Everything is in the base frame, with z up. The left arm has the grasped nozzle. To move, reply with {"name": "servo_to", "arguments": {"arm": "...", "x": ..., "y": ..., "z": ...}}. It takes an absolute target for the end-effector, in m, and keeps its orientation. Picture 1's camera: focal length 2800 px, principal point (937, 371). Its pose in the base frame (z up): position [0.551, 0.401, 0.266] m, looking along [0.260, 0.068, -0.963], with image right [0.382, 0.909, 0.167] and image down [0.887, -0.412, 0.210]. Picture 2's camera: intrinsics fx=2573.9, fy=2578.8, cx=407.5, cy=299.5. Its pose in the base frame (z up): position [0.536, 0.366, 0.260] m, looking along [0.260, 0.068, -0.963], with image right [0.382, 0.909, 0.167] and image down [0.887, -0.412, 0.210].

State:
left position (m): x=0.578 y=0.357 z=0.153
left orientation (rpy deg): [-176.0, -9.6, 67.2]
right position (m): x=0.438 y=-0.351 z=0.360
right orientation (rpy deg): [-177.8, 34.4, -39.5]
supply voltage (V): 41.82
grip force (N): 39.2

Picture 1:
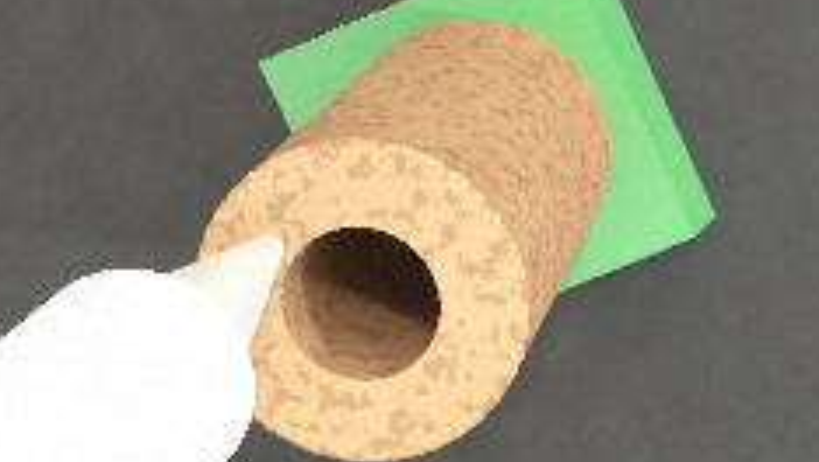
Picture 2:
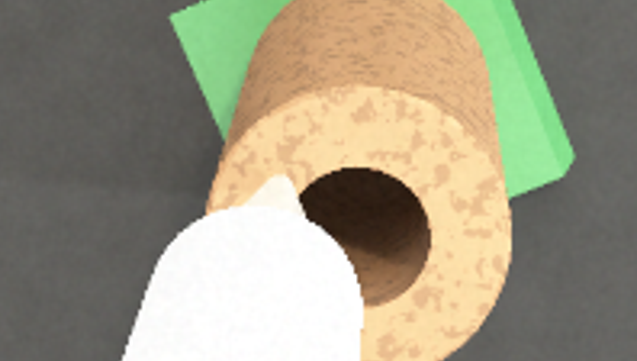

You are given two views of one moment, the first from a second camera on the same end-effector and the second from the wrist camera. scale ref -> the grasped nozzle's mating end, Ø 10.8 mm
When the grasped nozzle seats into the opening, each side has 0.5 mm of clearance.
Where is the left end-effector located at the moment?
x=0.578 y=0.357 z=0.153
